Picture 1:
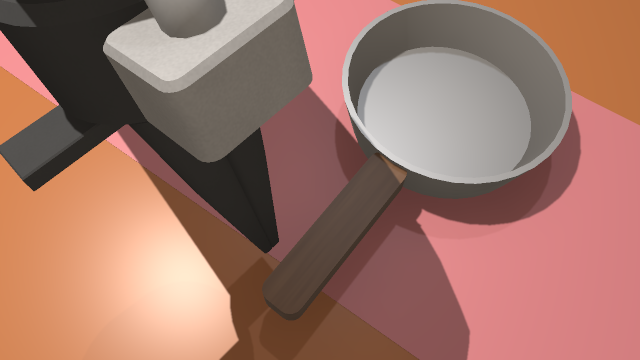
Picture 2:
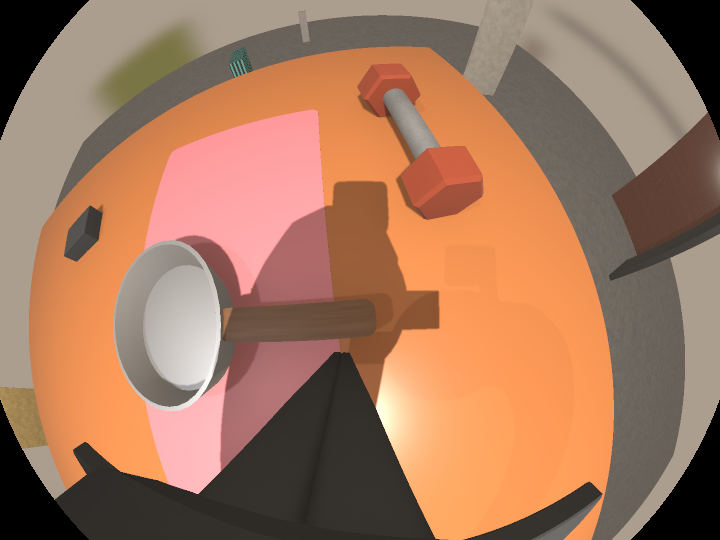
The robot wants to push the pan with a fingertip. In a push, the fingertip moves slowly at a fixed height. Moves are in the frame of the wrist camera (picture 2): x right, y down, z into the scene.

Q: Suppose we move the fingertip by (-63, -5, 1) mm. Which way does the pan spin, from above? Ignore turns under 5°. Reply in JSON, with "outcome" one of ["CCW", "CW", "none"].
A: {"outcome": "none"}

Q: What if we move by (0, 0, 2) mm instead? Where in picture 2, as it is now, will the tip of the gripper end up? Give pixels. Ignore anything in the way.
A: (342, 357)
